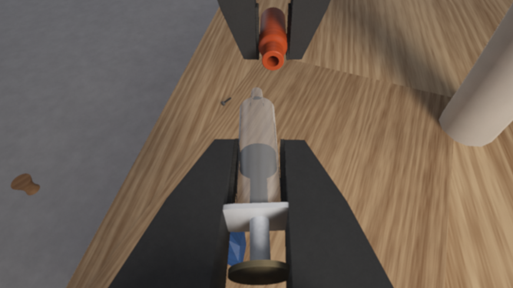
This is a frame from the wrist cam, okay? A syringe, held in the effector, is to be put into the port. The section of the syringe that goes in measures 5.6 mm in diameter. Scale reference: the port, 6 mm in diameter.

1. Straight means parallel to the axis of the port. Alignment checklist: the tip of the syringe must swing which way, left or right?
right
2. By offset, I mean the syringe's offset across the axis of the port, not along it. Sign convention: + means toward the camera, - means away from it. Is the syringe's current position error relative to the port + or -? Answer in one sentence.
The error is +.
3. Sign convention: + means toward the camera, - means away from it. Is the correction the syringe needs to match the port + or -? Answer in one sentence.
The correction is -.
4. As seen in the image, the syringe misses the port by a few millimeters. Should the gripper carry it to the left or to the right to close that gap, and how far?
To the right, 6.9 mm
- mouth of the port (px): [272, 61]
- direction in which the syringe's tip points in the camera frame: [-0.03, -0.76, 0.65]
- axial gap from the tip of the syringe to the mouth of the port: 24.6 mm
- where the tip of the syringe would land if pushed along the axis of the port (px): [258, 59]
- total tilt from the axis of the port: 3°
